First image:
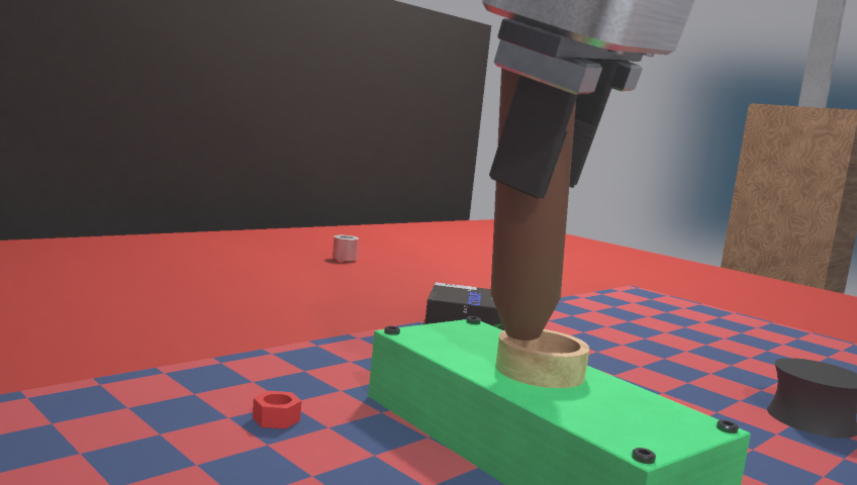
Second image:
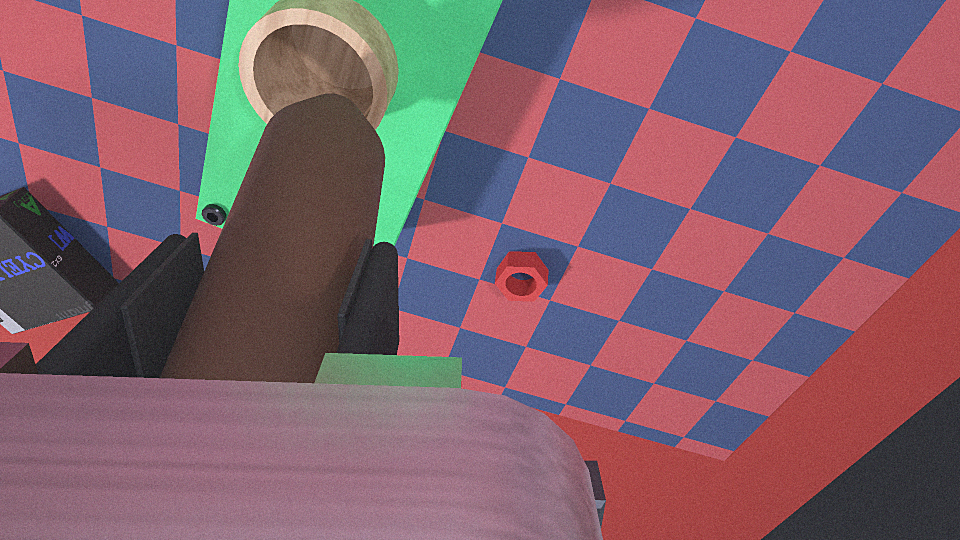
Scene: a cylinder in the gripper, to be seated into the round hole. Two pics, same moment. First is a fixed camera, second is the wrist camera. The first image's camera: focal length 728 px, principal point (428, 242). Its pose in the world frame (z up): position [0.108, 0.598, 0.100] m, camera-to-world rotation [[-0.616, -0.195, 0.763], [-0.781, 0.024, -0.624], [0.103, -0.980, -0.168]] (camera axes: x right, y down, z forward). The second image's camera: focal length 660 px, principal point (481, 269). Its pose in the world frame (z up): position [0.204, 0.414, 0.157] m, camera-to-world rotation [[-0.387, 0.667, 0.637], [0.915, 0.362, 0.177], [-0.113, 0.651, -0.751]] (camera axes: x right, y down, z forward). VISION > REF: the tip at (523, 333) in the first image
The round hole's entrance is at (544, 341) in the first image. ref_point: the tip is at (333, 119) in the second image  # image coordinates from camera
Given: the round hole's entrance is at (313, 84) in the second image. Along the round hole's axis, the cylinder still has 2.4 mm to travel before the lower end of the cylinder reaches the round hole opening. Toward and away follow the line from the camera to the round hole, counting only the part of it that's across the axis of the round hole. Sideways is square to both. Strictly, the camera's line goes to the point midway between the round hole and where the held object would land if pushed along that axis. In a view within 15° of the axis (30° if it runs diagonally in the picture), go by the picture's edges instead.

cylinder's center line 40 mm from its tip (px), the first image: (529, 232)
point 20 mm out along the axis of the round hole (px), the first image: (550, 290)
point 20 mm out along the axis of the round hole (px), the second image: (283, 127)
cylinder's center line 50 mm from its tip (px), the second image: (295, 259)
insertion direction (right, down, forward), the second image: [0.11, -0.65, 0.75]
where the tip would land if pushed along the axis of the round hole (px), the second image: (336, 114)
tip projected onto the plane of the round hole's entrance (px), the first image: (522, 339)
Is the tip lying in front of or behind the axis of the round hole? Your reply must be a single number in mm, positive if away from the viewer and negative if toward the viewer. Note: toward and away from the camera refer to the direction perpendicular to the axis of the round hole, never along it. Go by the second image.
3.1
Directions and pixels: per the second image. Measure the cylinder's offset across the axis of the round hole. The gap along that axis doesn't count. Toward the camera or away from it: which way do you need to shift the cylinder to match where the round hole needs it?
Toward
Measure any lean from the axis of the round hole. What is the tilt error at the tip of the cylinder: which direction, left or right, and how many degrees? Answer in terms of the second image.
Left, 7°
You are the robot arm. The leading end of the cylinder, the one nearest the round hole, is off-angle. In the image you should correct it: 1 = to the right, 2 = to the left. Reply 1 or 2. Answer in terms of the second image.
1
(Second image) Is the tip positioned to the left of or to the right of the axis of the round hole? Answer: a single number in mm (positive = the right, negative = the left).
7.9
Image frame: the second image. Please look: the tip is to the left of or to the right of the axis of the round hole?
right
